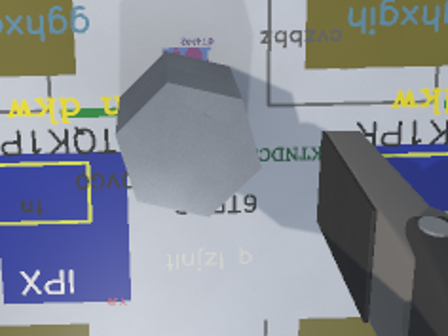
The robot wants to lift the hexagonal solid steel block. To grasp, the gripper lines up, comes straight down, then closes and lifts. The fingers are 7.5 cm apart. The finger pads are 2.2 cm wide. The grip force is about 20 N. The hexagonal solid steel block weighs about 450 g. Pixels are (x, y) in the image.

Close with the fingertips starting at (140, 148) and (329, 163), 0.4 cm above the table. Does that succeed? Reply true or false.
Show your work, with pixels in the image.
Way in: a finger hits the hexagonal solid steel block at (141, 158).
Answer: false
